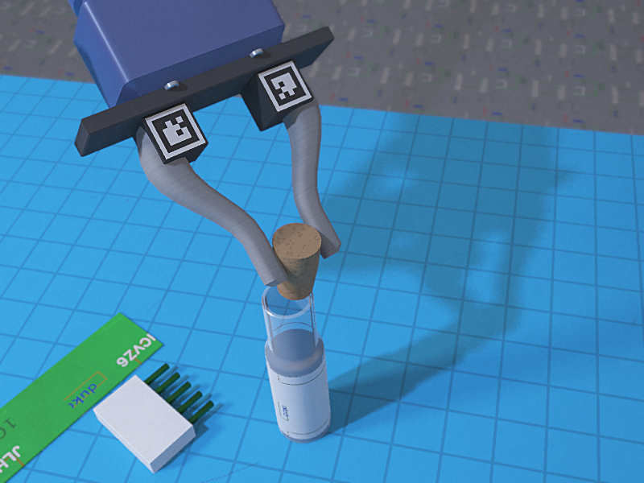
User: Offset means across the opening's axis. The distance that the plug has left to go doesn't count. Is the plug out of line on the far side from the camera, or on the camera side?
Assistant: On the far side from the camera, 4.4 mm.
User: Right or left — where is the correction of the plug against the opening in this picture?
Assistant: Left
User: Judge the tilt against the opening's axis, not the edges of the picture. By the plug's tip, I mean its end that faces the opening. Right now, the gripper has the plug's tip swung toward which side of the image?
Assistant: Left
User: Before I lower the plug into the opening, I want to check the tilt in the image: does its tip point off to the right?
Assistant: No
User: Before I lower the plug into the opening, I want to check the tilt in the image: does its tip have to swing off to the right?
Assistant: Yes
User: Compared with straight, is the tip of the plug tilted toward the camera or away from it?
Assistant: The tip is tilted 1.9° away from the camera.
